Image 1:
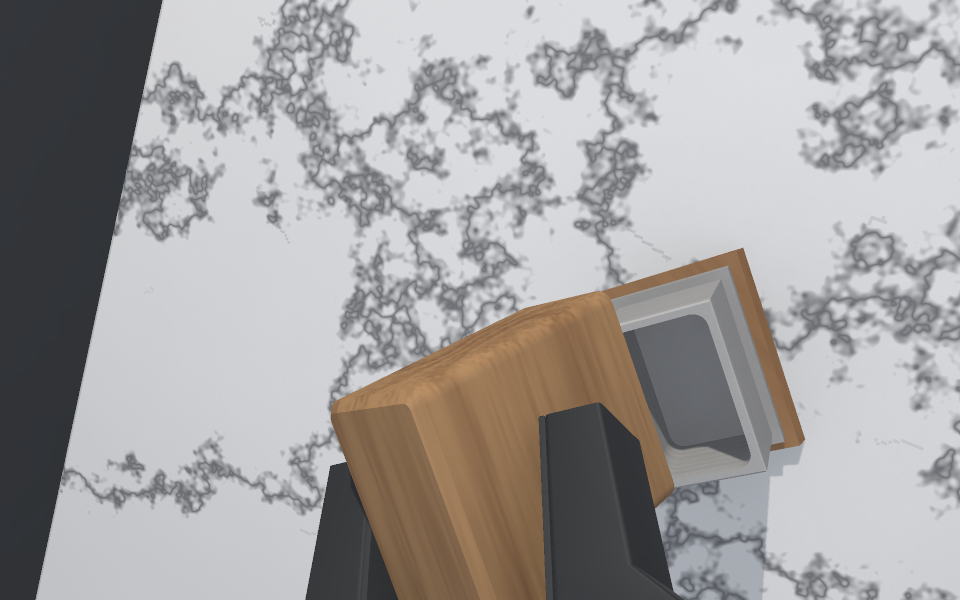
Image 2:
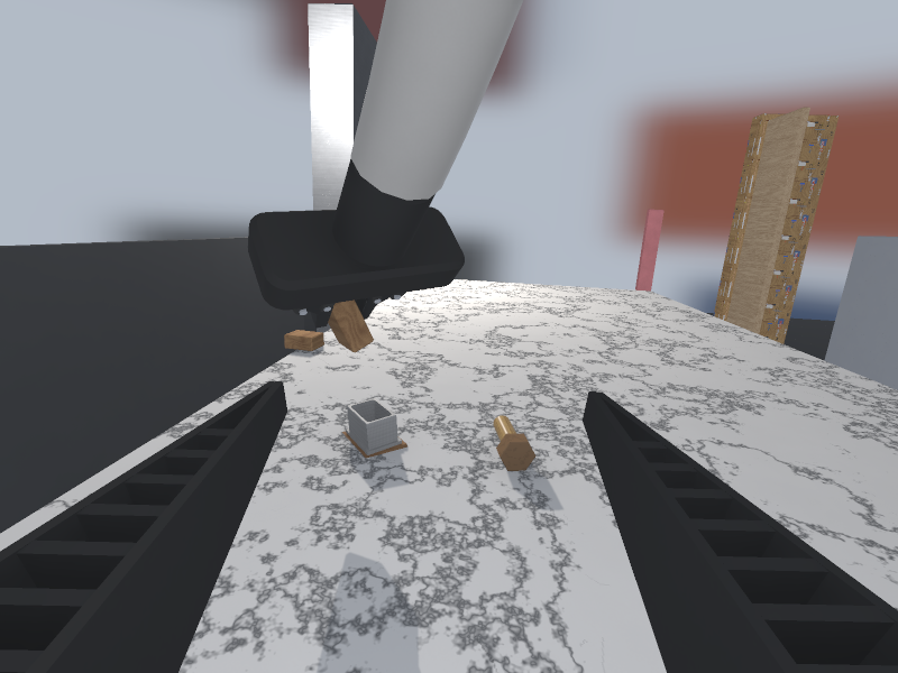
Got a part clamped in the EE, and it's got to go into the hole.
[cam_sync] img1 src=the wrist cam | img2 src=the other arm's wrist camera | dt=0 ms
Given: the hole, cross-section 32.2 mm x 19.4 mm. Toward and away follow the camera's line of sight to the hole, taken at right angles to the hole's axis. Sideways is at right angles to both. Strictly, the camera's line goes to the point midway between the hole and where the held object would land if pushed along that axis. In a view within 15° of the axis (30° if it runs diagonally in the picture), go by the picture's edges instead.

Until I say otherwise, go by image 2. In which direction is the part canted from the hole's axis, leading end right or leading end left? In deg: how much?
right, 20°
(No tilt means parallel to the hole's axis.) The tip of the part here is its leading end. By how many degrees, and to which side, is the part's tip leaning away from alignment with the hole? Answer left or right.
20 degrees, right
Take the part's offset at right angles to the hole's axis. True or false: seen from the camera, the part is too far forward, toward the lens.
False
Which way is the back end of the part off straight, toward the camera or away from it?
Toward the camera, by 8°.
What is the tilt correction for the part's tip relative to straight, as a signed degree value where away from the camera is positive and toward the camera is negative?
-8°
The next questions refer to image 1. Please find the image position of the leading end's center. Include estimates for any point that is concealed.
(598, 396)
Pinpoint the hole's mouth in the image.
(680, 399)
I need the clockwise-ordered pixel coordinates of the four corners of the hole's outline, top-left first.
(609, 336), (703, 310), (754, 465), (659, 483)
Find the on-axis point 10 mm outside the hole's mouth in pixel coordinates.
(672, 417)
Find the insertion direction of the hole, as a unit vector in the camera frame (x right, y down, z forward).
[0.37, -0.21, 0.91]
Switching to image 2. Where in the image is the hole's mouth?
(370, 410)
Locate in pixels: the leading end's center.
(356, 342)
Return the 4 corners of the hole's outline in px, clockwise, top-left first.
(349, 406), (373, 399), (392, 414), (367, 422)
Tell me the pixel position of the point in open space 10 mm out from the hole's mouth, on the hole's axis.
(369, 397)
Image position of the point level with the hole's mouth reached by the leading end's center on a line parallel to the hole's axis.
(362, 402)
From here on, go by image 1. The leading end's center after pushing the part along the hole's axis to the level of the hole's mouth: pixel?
(656, 318)
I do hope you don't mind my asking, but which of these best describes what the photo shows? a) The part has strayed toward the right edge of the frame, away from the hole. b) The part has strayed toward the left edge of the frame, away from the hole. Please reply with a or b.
b
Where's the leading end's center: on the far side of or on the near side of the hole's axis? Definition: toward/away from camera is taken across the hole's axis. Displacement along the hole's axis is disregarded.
near side
